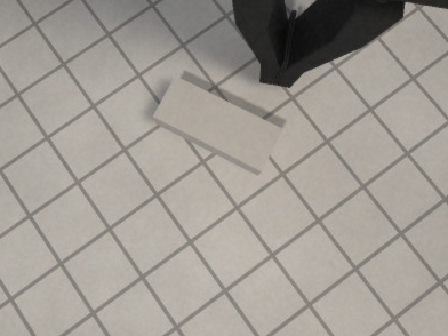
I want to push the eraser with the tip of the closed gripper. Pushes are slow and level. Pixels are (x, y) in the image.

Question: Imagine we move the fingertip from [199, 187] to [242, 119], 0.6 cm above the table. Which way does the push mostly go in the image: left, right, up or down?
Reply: up

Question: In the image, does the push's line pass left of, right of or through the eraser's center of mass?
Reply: Right of it

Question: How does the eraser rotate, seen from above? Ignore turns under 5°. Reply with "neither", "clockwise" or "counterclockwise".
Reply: counterclockwise
